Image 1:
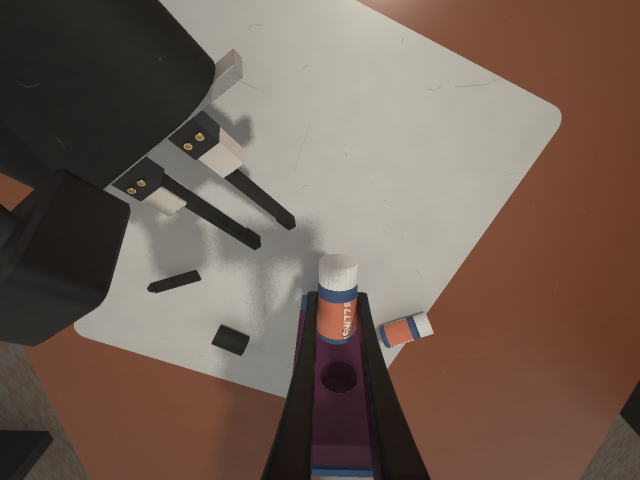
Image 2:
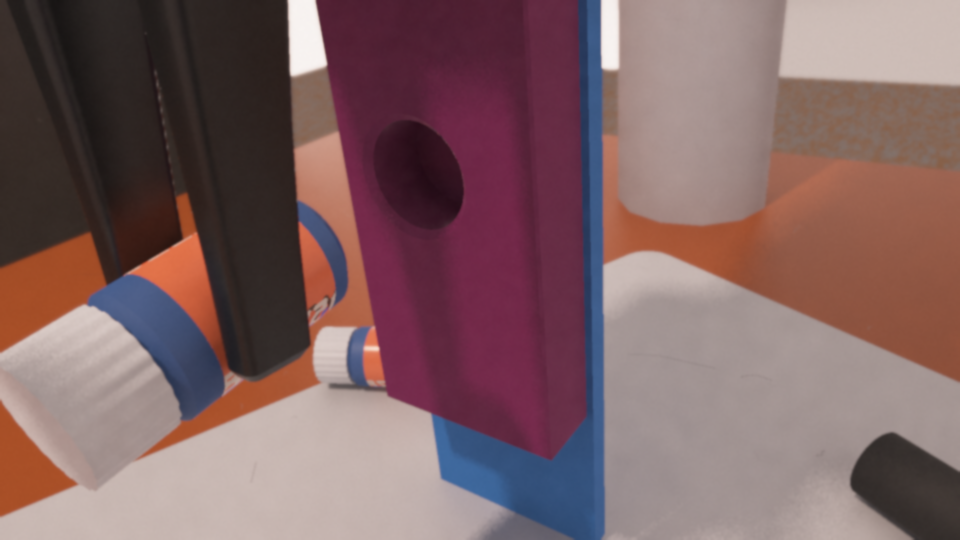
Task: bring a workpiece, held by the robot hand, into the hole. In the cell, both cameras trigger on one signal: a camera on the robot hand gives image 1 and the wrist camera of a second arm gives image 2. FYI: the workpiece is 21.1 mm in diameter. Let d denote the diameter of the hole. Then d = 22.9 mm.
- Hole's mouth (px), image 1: (339, 374)
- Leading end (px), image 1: (336, 334)
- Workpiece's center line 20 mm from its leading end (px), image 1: (337, 303)
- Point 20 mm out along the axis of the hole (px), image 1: (340, 349)
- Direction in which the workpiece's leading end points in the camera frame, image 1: [-0.02, 0.95, 0.32]
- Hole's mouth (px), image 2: (411, 179)
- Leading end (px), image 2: (307, 244)
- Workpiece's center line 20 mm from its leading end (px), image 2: (209, 312)
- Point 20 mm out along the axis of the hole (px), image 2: (340, 216)
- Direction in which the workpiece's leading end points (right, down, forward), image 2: [0.55, -0.52, 0.66]
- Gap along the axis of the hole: 3.1 cm
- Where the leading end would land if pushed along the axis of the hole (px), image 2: (423, 181)
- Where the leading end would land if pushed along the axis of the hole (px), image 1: (334, 374)
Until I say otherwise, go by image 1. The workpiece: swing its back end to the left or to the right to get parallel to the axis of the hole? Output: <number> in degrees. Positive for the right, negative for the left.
0
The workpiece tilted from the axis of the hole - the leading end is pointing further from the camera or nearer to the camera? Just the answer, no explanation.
Nearer
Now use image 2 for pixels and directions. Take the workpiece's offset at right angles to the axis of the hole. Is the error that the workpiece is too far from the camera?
No
